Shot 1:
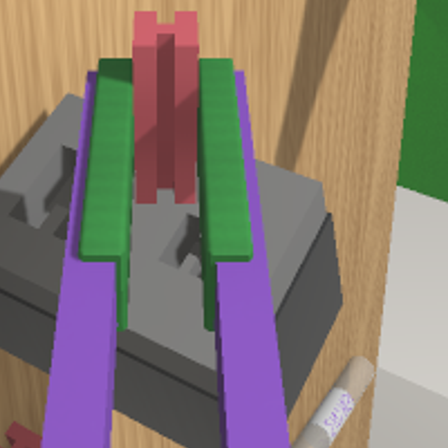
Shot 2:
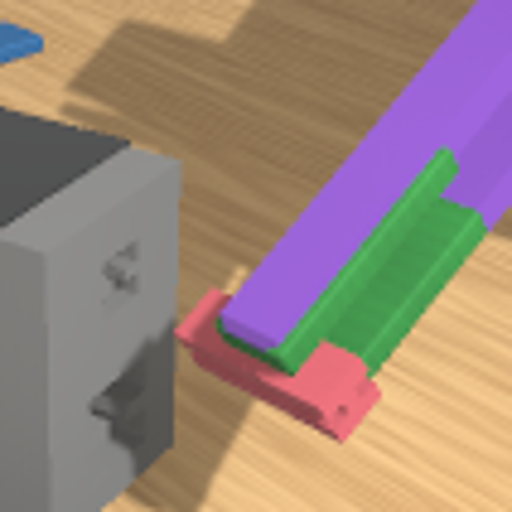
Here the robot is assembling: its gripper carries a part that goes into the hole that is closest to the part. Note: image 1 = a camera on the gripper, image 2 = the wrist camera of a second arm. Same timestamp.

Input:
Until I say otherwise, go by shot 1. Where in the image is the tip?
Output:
[165, 183]
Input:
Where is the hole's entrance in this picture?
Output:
[198, 246]
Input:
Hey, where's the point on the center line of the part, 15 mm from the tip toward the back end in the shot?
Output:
[165, 103]
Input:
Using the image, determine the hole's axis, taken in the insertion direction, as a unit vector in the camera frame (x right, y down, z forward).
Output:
[0.19, 0.72, 0.66]
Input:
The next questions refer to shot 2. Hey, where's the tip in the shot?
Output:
[205, 327]
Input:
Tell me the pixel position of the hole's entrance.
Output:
[120, 279]
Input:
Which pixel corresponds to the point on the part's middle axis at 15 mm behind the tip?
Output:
[281, 365]
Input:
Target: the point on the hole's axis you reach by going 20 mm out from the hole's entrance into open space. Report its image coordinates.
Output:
[239, 317]
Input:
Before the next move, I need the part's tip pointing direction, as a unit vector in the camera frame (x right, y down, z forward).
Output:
[-0.59, -0.34, 0.73]
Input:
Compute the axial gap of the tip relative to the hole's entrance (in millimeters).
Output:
14.8 mm
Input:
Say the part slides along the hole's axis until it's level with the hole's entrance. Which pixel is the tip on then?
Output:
[118, 299]
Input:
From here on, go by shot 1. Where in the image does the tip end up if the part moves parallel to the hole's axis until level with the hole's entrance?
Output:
[182, 237]
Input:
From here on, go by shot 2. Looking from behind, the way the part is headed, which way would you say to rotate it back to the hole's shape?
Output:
Clockwise.
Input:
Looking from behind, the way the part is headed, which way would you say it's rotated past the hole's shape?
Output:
Counterclockwise.
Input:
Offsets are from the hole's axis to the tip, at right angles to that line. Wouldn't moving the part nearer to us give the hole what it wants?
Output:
Yes
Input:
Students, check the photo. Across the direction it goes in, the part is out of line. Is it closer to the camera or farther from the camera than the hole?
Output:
Farther
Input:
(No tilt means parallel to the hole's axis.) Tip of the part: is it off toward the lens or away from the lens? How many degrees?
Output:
Away from the lens, 15°
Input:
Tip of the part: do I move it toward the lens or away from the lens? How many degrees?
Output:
Toward the lens, 15°
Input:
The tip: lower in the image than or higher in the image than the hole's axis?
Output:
Lower
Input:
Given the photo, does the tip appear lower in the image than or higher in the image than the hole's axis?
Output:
Lower
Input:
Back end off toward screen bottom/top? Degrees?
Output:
Toward screen bottom, 7°
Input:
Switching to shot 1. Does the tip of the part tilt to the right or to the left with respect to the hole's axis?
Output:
Left
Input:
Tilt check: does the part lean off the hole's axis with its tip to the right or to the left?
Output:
Left
